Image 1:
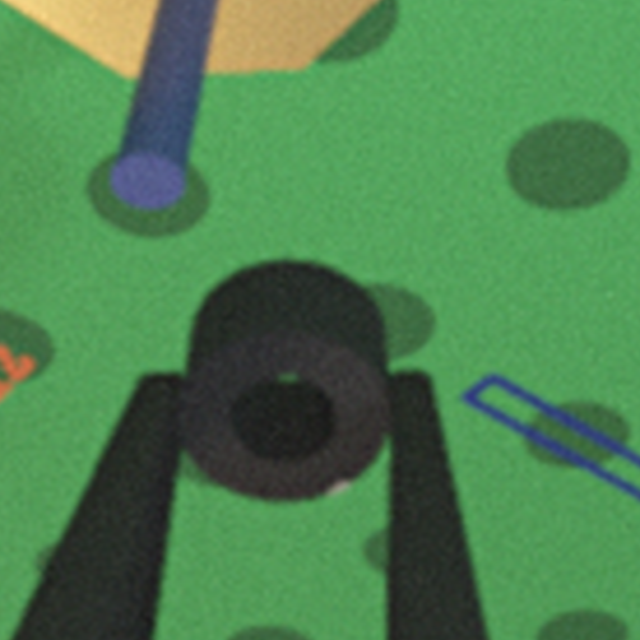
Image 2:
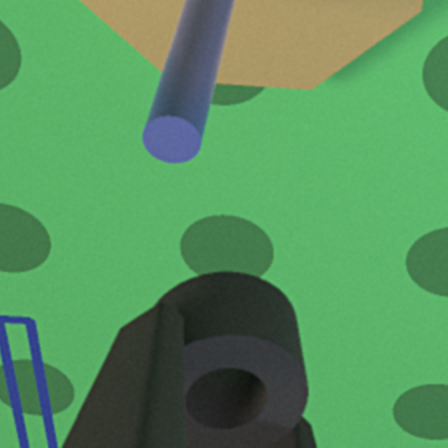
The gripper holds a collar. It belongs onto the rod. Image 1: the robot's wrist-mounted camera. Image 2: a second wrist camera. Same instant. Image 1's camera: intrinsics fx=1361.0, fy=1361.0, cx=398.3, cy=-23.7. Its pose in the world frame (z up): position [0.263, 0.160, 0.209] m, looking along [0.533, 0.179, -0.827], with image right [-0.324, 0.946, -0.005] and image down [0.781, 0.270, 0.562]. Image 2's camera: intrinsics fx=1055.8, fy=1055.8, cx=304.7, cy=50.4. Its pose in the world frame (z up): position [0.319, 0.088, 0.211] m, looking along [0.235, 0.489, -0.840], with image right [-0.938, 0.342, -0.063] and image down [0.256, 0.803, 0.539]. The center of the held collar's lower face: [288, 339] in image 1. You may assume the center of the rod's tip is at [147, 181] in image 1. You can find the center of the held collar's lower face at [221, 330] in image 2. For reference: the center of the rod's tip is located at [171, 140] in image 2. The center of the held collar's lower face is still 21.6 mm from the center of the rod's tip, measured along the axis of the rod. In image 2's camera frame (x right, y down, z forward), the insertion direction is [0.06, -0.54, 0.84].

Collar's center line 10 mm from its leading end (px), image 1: [285, 403]
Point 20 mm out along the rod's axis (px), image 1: [117, 311]
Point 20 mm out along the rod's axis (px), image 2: [145, 234]
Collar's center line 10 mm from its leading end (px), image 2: [225, 384]
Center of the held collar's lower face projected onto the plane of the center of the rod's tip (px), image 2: [239, 223]
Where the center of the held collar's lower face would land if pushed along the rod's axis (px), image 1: [301, 197]
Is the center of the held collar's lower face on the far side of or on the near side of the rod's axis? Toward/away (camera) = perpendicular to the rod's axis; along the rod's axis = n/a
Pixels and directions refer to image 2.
Far side
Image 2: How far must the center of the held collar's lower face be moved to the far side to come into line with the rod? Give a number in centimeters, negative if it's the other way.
-1.32
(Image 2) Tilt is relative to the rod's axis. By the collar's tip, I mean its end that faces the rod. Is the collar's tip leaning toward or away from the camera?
It's leaning away from the camera.
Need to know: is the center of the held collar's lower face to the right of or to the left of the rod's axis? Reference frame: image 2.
Right
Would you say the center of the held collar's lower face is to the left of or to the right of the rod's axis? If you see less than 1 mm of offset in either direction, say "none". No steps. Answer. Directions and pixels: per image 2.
Right
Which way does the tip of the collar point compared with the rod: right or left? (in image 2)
Left
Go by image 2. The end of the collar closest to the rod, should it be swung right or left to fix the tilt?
It should be swung right.
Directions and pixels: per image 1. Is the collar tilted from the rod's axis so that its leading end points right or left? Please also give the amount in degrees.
0 degrees
